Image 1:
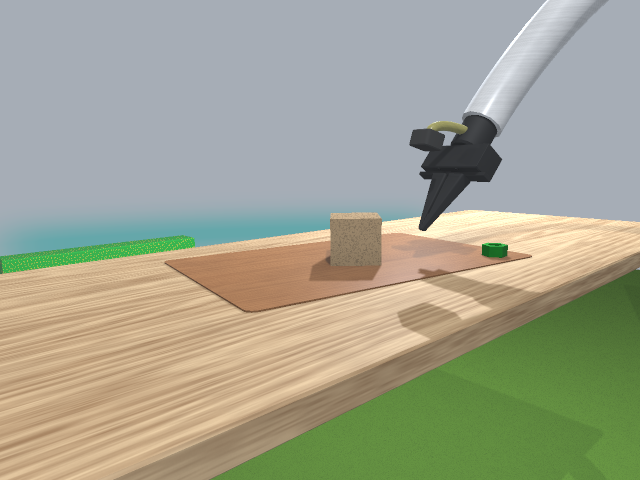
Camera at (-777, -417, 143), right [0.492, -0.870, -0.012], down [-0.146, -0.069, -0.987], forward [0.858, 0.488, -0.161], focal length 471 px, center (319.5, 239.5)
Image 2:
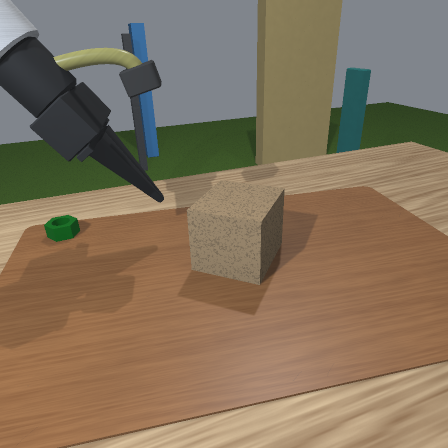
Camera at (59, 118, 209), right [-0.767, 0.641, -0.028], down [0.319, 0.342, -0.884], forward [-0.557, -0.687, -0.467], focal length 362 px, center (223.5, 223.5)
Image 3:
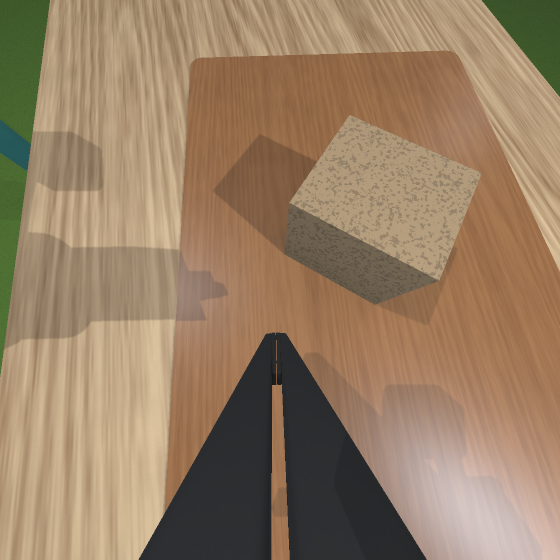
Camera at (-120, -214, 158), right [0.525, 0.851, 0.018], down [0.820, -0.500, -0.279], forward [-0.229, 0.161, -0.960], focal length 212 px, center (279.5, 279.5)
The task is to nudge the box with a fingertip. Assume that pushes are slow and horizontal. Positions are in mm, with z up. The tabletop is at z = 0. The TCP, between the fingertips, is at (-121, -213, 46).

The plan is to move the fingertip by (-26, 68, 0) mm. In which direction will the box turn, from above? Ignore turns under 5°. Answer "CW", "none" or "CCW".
none

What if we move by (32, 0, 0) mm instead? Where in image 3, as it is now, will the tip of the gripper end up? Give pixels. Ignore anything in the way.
(311, 397)

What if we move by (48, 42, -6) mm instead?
(393, 375)

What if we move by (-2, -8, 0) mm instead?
(261, 342)

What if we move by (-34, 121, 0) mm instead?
(408, 187)

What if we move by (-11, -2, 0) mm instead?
(261, 320)

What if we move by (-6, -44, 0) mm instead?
(192, 375)

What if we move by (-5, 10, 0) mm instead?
(287, 317)
